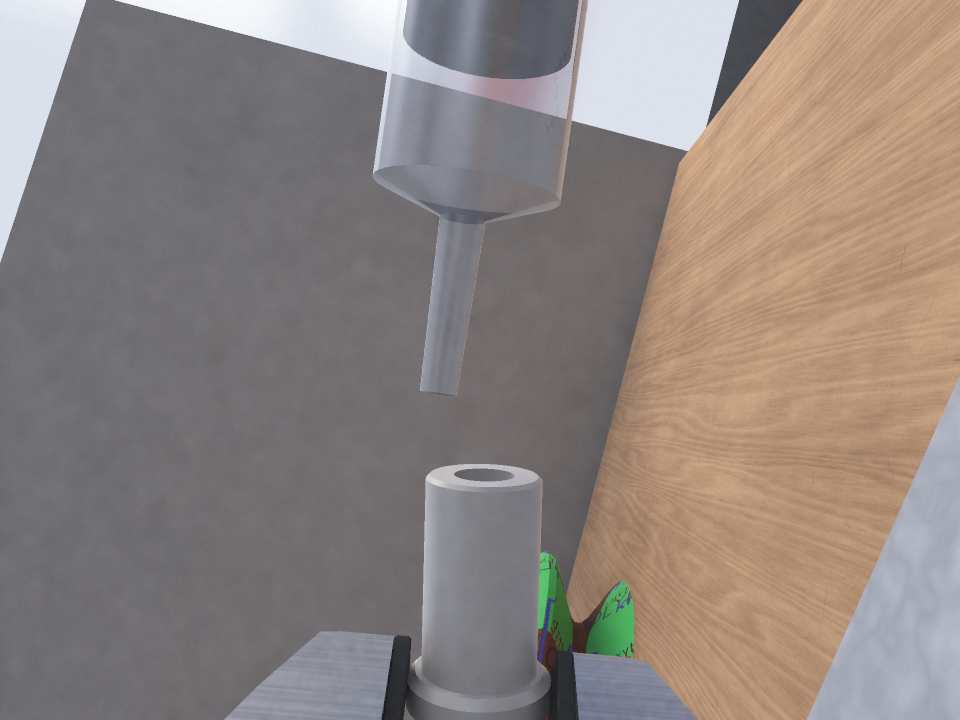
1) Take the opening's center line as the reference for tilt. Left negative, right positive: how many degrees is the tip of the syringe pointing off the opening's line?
-6.5°

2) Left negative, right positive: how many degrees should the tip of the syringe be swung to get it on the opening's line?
6.5°

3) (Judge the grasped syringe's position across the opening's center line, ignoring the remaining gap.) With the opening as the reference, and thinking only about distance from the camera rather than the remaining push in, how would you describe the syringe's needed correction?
Closer to the camera

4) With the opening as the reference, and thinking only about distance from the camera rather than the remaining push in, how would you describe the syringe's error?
Further from the camera than the target

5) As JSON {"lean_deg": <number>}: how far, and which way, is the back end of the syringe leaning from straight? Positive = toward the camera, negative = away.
{"lean_deg": -4.2}

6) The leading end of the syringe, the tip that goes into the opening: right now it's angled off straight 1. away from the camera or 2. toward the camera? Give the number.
2

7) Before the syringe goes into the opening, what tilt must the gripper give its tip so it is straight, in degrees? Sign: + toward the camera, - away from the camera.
-4.2°

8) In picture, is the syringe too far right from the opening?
No
